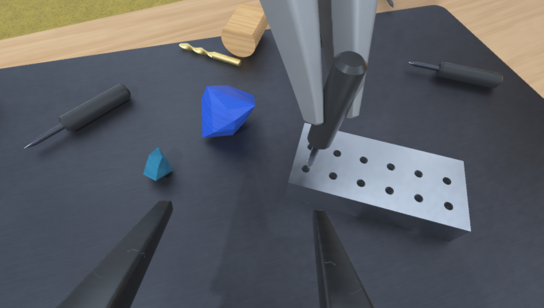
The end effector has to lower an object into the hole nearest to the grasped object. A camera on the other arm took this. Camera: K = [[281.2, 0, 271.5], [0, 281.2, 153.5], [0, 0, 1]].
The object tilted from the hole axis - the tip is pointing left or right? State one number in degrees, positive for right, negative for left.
-3
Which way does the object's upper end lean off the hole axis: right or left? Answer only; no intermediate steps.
Right
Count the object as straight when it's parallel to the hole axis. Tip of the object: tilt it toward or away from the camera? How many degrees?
Away, 2°
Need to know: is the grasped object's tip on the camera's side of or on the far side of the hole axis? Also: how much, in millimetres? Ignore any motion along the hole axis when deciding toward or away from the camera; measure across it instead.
2 mm to the camera's side
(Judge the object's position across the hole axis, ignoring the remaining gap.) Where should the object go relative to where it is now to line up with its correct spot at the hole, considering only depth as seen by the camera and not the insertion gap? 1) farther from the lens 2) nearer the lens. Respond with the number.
1
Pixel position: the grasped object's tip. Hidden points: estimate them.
[308, 167]
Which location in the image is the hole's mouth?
[305, 168]
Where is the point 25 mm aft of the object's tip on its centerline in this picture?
[317, 143]
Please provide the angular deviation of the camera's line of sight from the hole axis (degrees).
31
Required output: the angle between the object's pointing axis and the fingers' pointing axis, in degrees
44
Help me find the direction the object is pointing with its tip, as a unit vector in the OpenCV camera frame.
[-0.10, 0.55, 0.83]
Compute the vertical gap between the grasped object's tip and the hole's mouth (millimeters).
6
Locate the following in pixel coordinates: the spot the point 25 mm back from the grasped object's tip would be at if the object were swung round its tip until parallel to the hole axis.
[315, 144]
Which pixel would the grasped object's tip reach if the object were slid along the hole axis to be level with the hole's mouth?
[306, 172]
